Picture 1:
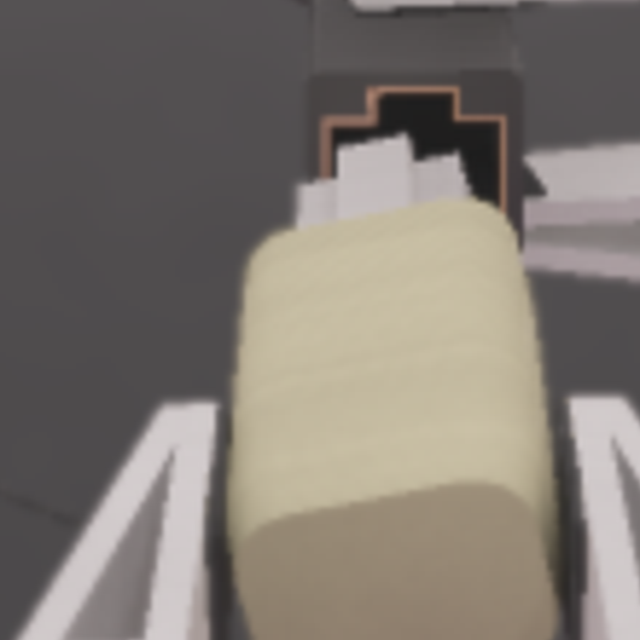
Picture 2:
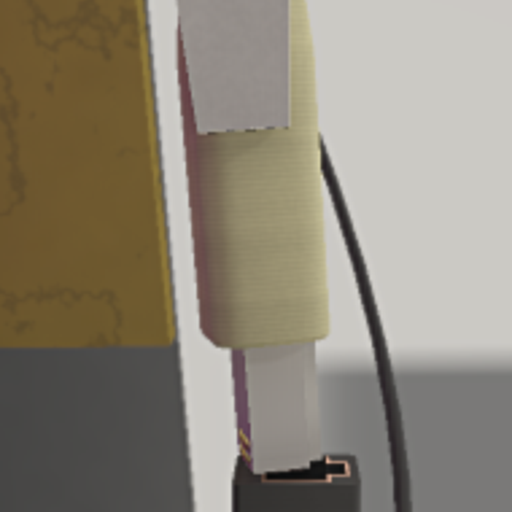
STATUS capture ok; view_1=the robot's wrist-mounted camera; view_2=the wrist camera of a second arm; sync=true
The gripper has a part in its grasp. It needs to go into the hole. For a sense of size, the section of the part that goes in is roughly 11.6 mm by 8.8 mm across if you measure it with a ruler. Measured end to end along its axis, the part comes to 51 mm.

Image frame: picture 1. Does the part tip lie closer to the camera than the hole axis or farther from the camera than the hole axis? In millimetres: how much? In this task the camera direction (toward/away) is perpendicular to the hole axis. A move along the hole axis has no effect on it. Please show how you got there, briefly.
Picture 1: leading end at (389, 209), hole at (415, 170)
Picture 2: leading end at (273, 461), hole at (296, 469)
Let g be the gap along the axis, d the offset away from picture 1's camera, and s the offset to the right in picture 1
s ≈ -1.9 mm
In picture 1 it looks 2.7 mm out along the axis: 0.33 g + 0.94 d + 0.01 s = 2.7
In picture 2 it looks 0.9 mm out along the axis: 0.97 g - 0.01 d - 0.24 s = 0.9
Solving: g = 0.5 mm, d = 2.7 mm
So: Farther, 2.7 mm
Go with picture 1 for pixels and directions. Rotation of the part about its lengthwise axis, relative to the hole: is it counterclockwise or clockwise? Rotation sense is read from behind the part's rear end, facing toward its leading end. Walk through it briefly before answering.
Across its leading end, its midline runs from (310, 225) to (468, 193)
Matched to the hole, that would run from (308, 210) to (470, 207)
So it's rolled about 11° counterclockwise
So: Counterclockwise
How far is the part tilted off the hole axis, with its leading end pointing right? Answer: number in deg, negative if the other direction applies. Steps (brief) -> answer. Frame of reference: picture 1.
Leading end at (389, 209)
50 mm back along its center line: (396, 579)
If it were straight, that would be at (399, 527)
The difference has a component of 4.9 px left
At about 18.42 px/mm, that's 4.9 / 18.42 = 0.3 mm
Its rear end leans asin(0.3 / 50) = 0° that way
So: 0
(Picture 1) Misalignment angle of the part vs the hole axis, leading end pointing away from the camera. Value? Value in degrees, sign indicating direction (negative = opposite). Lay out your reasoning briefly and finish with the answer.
If it were straight, the part would be seen about 20° from end-on
It's seen about 24° from end-on
Its rear end leans 24 - 20 = 4° farther from the camera, so its leading end points closer to the camera
So: -4
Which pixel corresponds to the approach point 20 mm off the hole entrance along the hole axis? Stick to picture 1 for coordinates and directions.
(421, 272)
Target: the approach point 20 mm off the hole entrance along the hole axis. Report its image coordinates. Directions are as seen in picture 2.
(296, 298)
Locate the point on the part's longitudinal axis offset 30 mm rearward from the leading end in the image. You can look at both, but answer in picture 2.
(254, 204)
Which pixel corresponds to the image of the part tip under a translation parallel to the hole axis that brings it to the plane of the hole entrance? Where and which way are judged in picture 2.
(273, 465)
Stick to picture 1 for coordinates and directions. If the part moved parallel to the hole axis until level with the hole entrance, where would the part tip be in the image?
(389, 207)
